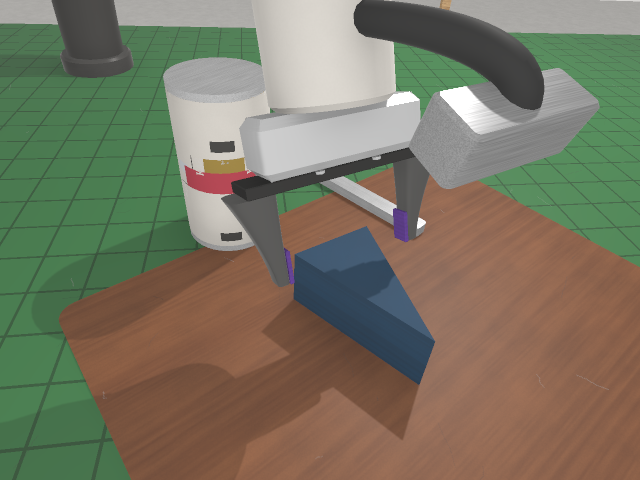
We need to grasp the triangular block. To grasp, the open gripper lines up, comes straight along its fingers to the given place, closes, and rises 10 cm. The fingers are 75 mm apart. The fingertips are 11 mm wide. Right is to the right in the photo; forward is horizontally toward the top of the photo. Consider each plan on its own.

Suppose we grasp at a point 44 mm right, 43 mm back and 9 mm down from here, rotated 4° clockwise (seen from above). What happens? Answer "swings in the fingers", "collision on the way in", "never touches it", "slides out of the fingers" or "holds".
never touches it

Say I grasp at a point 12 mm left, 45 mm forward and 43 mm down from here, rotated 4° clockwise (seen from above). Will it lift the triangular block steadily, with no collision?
No.

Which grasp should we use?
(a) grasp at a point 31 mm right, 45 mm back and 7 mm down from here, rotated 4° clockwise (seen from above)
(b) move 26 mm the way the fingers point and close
(b)

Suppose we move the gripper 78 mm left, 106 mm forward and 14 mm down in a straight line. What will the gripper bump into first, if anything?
The can

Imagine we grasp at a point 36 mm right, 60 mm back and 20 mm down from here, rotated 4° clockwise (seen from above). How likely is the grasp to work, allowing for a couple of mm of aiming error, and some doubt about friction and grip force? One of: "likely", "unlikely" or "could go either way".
could go either way
